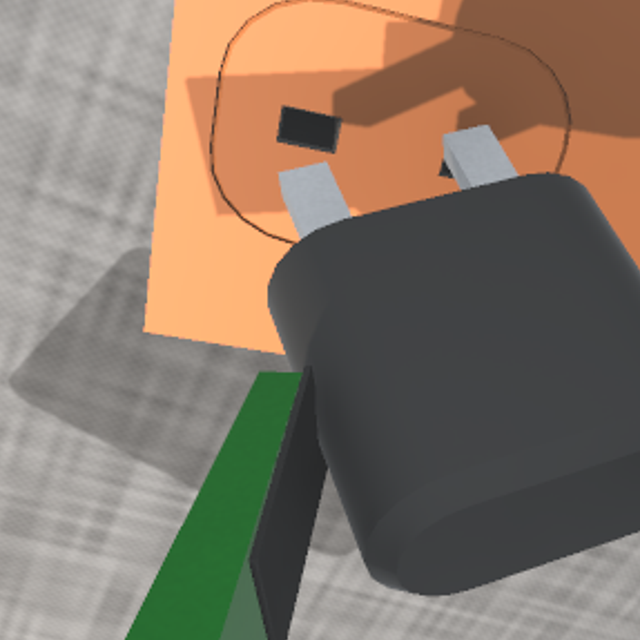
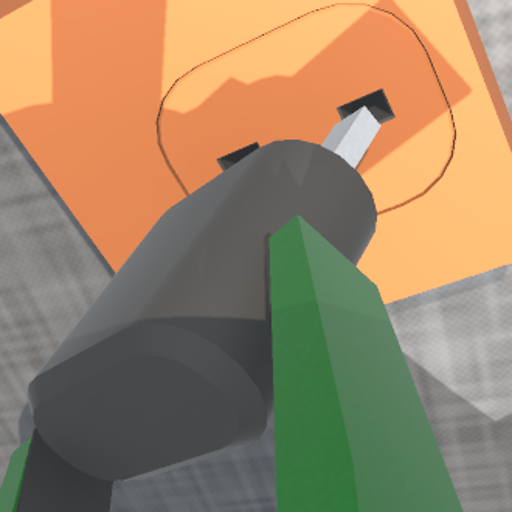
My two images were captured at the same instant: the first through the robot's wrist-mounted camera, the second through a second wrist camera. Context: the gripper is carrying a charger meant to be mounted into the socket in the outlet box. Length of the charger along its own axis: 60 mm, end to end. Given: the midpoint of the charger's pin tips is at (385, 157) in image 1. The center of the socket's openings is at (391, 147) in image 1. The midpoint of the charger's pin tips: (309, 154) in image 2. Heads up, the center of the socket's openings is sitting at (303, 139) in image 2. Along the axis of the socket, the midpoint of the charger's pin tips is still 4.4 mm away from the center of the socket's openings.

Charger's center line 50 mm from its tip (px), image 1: (530, 441)
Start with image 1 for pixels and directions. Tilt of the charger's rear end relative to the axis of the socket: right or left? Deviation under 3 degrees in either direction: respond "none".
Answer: Right
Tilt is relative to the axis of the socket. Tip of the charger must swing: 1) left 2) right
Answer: 2
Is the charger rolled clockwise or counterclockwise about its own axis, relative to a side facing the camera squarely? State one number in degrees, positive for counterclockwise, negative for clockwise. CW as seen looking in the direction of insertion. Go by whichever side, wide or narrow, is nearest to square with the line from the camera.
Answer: -17
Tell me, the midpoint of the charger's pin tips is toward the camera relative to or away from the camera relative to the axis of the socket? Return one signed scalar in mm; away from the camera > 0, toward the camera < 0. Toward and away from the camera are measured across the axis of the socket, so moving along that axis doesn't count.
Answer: -1.1
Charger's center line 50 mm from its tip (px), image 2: (165, 367)
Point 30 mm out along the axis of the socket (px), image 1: (392, 281)
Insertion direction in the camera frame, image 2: [0.14, -0.67, 0.73]
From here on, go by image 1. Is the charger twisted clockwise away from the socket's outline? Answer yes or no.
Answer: No
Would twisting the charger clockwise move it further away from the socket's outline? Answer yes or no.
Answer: No
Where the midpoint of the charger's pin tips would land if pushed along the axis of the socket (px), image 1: (385, 140)
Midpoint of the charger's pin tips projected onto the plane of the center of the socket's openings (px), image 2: (311, 141)
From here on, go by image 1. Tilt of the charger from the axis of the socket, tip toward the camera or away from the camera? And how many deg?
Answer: Toward, 7 degrees
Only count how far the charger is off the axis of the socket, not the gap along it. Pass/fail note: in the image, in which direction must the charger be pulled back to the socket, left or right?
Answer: Right
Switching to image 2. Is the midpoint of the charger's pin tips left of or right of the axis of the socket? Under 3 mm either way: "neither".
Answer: neither
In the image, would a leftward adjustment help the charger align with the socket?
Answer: Yes
